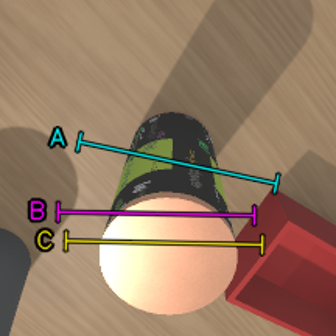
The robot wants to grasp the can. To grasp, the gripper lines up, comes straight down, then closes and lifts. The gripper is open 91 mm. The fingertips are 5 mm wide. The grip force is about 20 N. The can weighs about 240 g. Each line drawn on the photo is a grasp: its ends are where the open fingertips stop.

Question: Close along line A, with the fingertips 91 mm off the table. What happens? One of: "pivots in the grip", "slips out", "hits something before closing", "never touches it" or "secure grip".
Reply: slips out
